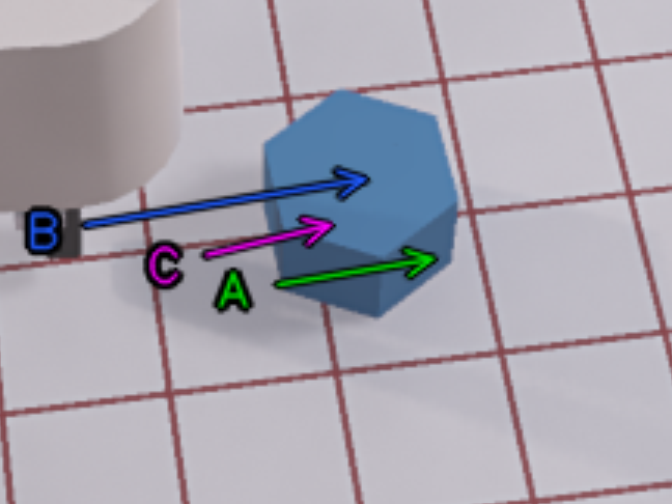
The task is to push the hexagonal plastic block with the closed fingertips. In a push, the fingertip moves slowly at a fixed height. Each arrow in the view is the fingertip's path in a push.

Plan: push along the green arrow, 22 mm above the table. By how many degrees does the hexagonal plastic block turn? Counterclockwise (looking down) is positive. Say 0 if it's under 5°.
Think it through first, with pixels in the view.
The push goes from (277, 284) to (431, 259).
In the view, it goes mostly right.
The center of mass is at (358, 203). Projected to the push's height, it's at (360, 183).
The push's line passes below the center of mass.
Pushing right, below the center of mass, turns it counterclockwise.
Answer: 26
